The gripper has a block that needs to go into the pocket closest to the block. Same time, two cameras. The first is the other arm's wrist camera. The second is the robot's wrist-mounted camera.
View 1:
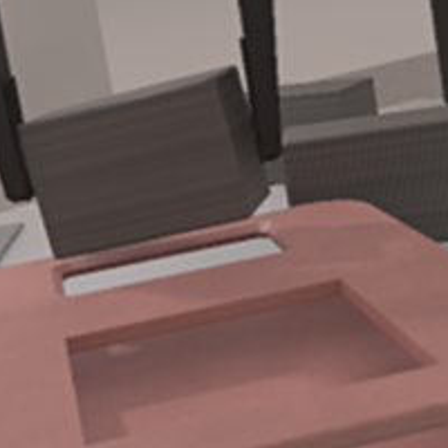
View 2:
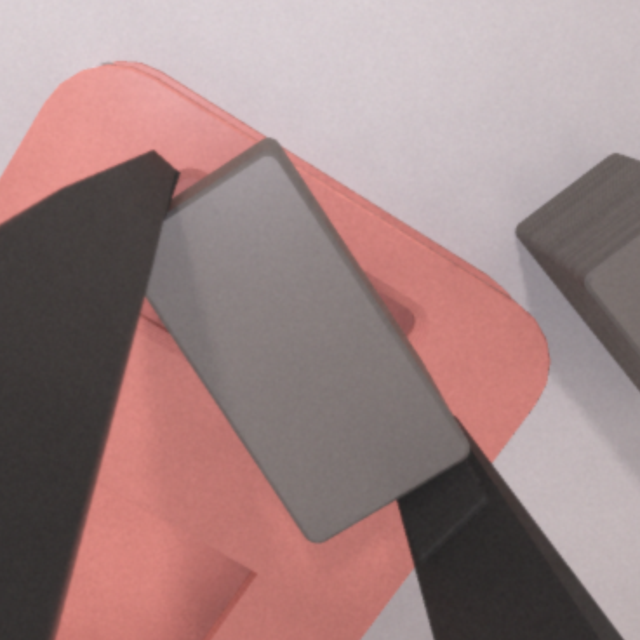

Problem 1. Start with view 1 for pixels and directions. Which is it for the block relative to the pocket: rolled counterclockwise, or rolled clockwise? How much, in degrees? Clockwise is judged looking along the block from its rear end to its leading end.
clockwise, 24.3°

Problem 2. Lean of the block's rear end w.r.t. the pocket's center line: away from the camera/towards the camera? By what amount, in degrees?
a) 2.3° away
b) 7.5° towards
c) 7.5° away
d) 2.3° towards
a

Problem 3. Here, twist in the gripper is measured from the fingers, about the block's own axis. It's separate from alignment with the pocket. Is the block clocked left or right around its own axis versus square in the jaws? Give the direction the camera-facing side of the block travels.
left

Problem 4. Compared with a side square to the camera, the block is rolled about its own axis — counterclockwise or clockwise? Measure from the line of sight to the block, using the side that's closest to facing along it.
clockwise

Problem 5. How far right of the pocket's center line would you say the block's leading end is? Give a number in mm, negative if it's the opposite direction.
-0.4

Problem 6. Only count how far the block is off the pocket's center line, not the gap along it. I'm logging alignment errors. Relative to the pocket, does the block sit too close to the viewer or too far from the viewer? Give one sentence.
It sits too far from the viewer.

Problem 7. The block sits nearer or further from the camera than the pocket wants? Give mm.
Further, 6.4 mm.

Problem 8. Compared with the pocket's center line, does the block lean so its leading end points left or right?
right

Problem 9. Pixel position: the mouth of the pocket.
(171, 256)

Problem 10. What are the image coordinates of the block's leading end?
(164, 227)

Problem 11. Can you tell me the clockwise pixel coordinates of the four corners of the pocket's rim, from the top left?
(59, 265), (264, 223), (291, 246), (65, 294)

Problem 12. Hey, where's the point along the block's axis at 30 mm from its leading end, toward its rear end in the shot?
(127, 96)

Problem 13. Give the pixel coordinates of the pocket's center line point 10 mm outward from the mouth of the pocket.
(163, 212)

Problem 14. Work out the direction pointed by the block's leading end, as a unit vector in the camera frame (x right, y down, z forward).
[0.26, 0.95, 0.15]

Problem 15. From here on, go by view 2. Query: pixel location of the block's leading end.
(288, 290)

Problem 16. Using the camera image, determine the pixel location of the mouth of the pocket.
(264, 310)

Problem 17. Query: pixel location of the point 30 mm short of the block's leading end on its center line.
(293, 350)

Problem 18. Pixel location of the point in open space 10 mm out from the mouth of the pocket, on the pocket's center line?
(266, 332)

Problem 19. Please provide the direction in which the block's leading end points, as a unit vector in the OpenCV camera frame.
[0.07, -0.07, 0.99]

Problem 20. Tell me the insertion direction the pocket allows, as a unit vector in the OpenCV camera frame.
[0.02, -0.16, 0.99]

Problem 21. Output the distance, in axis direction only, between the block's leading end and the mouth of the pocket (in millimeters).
5.3 mm

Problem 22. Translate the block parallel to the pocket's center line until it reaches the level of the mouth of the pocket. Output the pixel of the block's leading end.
(285, 280)

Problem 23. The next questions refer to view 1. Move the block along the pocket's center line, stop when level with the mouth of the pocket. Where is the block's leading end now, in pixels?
(168, 250)
